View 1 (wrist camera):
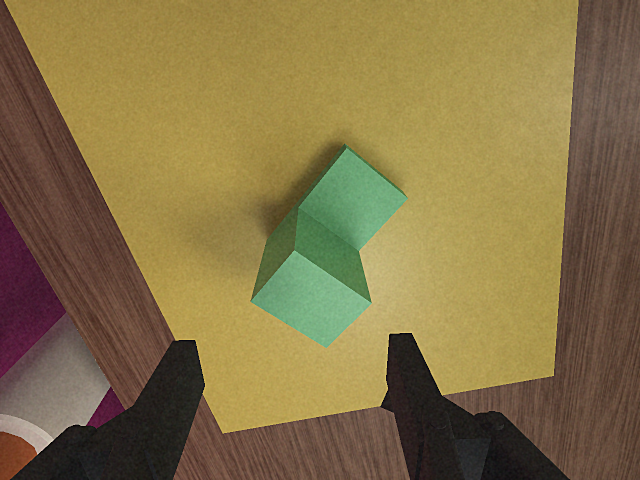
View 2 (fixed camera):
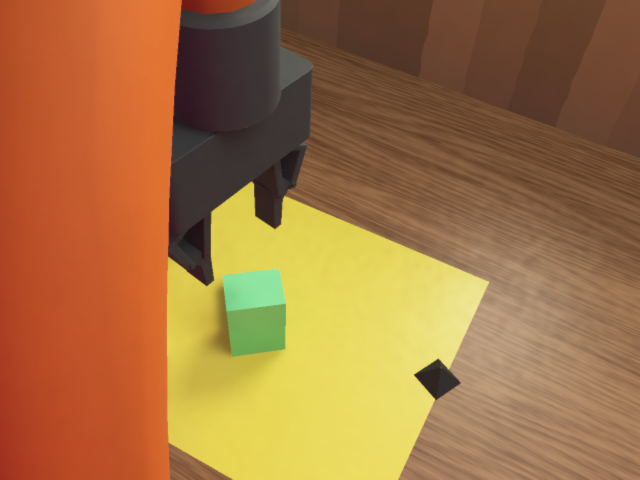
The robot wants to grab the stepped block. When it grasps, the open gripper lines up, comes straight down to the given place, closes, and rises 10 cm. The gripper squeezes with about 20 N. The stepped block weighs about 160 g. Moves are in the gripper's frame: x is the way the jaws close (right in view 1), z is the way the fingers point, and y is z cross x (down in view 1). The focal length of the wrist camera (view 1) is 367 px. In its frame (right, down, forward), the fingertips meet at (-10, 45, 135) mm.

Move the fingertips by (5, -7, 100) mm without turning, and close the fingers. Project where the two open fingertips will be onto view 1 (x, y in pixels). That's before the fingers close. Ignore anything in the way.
(252, 234) and (365, 231)

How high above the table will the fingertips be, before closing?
28 mm

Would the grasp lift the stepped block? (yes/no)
no

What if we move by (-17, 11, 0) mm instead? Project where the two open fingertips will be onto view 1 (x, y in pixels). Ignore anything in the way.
(161, 388) and (342, 382)

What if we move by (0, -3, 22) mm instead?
(214, 320) and (378, 315)
